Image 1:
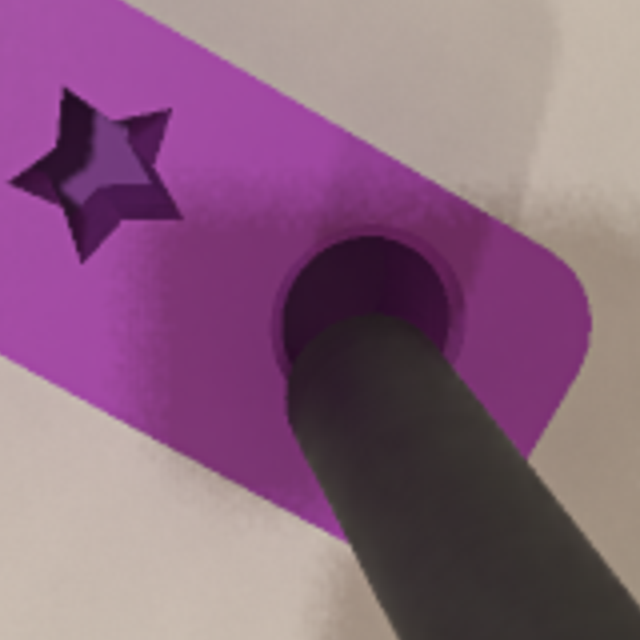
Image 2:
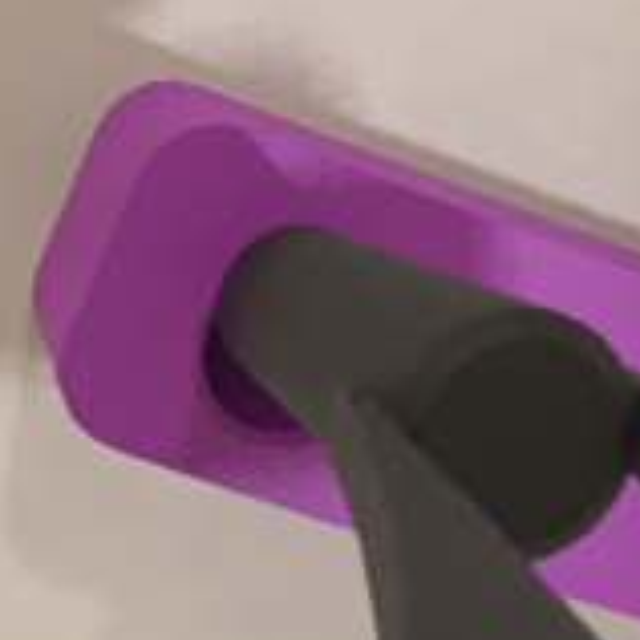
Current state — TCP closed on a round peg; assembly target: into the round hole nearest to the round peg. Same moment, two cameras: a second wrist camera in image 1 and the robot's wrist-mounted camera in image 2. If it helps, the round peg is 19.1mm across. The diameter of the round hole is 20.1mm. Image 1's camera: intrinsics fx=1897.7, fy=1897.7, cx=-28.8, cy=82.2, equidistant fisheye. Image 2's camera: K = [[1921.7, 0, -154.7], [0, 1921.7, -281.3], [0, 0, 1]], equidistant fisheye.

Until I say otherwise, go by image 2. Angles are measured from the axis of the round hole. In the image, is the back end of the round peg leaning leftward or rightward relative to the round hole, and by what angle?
Leftward, 2.3°
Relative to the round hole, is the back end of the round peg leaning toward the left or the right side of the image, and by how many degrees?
Toward the left side, 2.3 degrees
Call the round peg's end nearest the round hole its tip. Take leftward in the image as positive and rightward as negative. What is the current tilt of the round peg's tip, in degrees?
-2.3°
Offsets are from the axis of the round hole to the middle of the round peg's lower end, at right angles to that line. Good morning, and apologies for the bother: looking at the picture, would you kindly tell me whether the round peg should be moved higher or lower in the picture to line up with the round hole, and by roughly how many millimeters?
Lower, by 7.0 mm
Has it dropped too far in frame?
No
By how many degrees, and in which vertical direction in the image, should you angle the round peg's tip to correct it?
7.8° up
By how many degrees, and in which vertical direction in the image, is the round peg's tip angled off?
7.8° down
